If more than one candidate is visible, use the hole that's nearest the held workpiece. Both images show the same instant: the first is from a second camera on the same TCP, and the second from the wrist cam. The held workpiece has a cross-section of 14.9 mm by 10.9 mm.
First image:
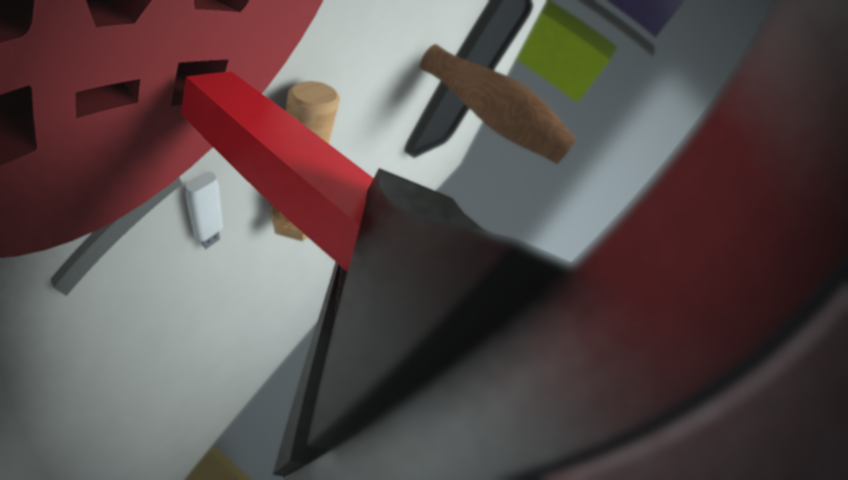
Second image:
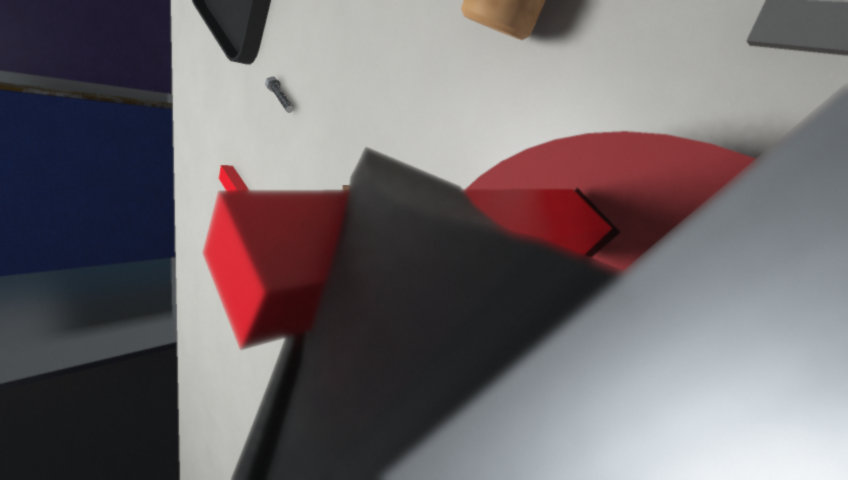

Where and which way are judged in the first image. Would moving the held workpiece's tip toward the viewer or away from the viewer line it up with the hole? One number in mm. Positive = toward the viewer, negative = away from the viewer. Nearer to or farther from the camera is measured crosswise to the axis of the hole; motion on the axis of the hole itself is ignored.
1.0
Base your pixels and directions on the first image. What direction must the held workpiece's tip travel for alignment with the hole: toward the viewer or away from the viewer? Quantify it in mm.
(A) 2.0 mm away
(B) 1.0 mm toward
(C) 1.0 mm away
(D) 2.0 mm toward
B
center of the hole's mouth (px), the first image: (199, 81)
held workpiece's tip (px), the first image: (206, 91)
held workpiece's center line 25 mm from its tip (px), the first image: (254, 133)
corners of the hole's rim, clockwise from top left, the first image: (178, 62), (228, 59), (218, 98), (170, 106)
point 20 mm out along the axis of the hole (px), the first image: (234, 110)
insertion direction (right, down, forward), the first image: [-0.79, -0.61, 0.08]
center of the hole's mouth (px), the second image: (581, 225)
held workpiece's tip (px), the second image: (577, 222)
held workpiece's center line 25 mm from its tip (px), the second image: (528, 229)
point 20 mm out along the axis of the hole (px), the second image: (545, 230)
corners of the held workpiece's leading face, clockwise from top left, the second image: (572, 188), (611, 228), (582, 256), (546, 217)
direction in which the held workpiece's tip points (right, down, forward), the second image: [0.71, -0.09, 0.70]
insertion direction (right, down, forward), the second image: [0.71, -0.09, 0.70]
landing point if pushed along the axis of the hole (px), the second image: (584, 221)
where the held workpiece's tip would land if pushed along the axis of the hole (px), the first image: (199, 85)
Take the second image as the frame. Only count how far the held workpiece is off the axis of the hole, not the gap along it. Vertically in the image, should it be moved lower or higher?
Lower
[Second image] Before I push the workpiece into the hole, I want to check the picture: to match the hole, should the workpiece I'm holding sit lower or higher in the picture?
lower
